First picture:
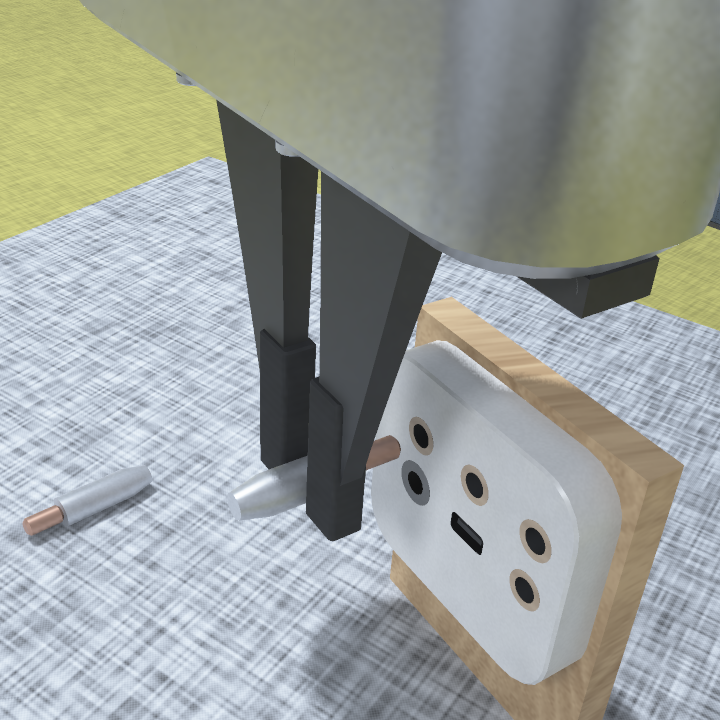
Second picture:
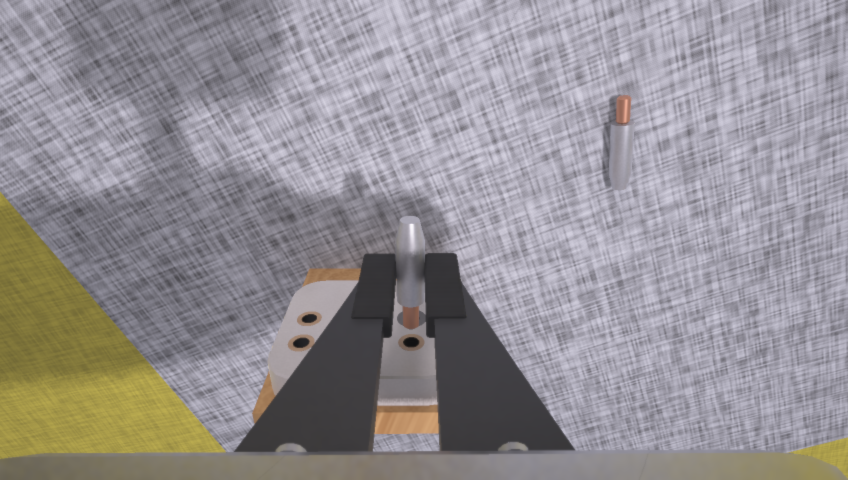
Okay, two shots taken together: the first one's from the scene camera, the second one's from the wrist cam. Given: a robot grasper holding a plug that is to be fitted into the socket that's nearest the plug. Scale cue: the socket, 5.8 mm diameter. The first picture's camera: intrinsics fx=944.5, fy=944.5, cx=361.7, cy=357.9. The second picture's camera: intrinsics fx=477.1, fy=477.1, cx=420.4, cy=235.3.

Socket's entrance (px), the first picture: [421, 436]
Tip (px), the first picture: [395, 445]
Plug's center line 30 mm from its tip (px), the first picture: [277, 490]
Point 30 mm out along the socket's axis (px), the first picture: [306, 479]
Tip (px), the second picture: [411, 326]
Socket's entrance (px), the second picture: [411, 342]
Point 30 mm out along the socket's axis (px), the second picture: [410, 268]
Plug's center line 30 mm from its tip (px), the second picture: [410, 248]
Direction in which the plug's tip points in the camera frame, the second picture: [0.00, 0.89, 0.45]
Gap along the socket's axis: 7.0 mm
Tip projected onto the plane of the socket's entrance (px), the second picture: [411, 342]
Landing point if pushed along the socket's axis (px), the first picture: [421, 436]
